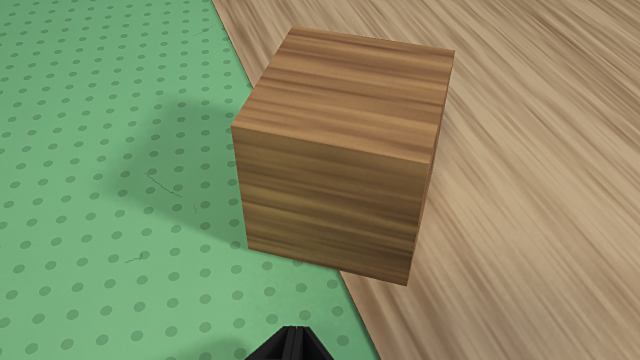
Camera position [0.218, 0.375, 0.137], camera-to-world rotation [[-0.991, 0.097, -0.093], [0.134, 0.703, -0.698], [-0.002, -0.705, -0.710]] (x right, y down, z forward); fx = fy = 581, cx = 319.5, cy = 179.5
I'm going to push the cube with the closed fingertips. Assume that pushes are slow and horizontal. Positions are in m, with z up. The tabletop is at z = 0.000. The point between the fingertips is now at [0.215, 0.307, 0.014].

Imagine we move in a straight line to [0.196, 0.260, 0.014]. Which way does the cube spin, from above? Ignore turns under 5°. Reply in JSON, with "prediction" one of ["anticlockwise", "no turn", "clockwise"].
{"prediction": "no turn"}

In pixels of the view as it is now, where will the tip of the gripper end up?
[341, 193]

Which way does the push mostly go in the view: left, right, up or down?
up
